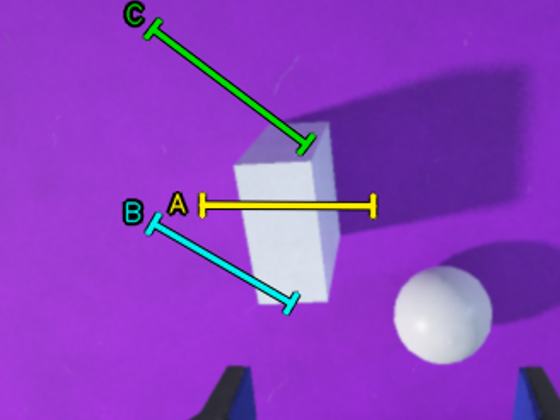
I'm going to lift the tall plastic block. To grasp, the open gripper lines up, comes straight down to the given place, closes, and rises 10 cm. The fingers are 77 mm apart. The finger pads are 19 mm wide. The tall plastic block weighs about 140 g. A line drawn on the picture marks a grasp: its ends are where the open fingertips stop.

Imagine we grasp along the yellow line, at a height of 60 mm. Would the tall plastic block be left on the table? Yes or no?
No
